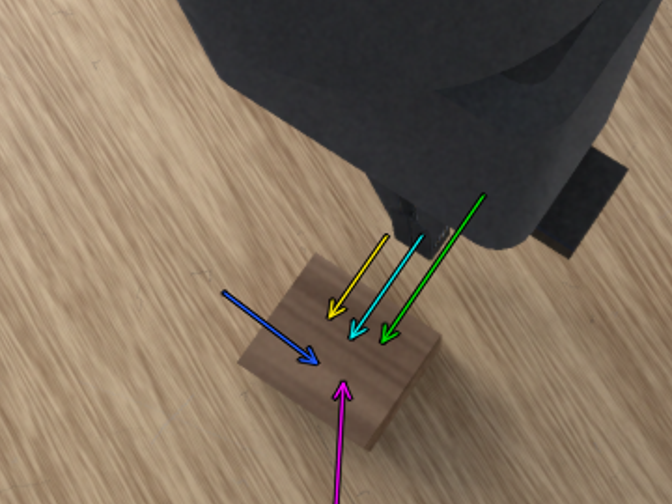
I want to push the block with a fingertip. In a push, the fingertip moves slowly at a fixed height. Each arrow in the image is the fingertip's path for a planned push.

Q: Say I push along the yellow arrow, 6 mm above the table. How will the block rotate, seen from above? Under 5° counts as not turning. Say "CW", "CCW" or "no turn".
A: CCW

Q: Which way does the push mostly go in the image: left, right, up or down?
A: down
